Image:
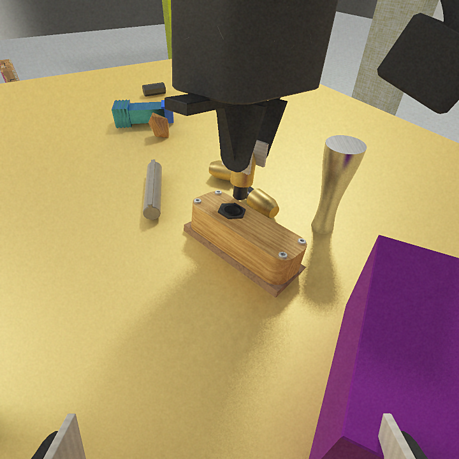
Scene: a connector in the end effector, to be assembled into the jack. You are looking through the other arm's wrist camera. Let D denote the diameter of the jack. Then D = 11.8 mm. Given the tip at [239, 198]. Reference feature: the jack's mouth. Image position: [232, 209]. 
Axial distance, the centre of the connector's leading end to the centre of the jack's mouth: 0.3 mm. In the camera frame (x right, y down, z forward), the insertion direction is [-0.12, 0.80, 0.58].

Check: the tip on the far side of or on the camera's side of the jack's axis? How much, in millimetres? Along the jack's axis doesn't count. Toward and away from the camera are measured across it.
18.5 mm to the far side
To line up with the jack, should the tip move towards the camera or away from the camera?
Towards
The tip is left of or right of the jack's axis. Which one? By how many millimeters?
4.2 mm right
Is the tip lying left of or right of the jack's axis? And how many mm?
4.2 mm right
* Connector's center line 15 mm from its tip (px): [241, 180]
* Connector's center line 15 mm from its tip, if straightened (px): [242, 180]
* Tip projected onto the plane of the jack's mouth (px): [239, 198]
